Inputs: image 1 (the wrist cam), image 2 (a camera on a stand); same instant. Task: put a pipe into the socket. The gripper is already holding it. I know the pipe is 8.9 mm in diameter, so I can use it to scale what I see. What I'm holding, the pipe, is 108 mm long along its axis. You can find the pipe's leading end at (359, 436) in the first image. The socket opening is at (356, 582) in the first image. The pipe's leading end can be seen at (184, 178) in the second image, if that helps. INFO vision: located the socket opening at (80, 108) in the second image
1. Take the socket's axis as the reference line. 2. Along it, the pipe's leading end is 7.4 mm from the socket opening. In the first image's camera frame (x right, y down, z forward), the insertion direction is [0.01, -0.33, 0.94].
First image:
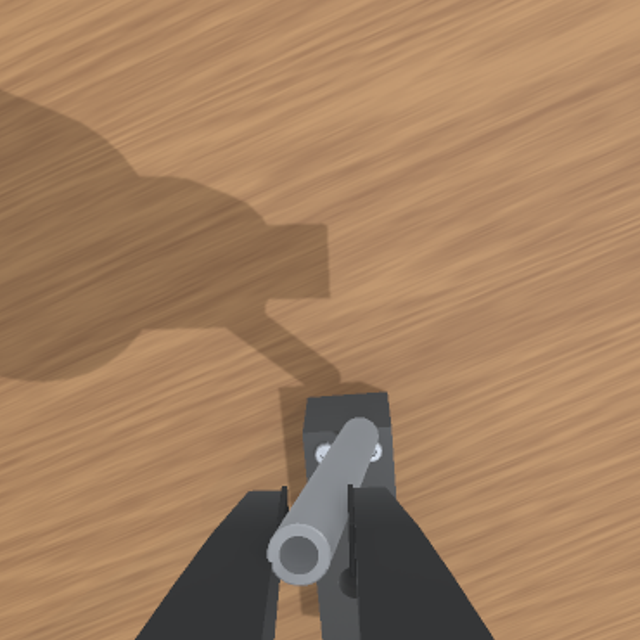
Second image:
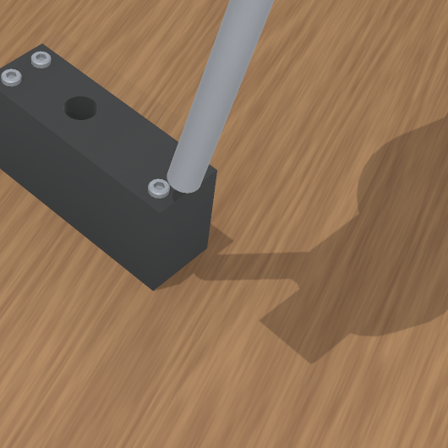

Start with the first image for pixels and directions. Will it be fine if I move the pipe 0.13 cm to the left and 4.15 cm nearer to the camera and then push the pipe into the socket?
No. That move goes the wrong way. Swing the pipe's rear end 5 deg to the right and 9 deg further from the camera, pivoting on its tip. Shift the pipe 0.13 cm to the left and 4.15 cm further from the camera. Then guide it straight in.

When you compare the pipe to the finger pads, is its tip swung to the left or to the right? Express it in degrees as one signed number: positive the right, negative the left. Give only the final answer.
+6
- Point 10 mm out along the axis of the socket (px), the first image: (356, 599)
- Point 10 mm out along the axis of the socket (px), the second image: (80, 80)
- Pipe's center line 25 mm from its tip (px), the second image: (209, 113)
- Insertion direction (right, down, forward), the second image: [-0.09, 0.66, 0.75]
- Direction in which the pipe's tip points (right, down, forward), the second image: [-0.26, 0.60, 0.76]
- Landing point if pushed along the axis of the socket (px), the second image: (182, 198)
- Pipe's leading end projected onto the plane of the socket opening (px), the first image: (359, 426)
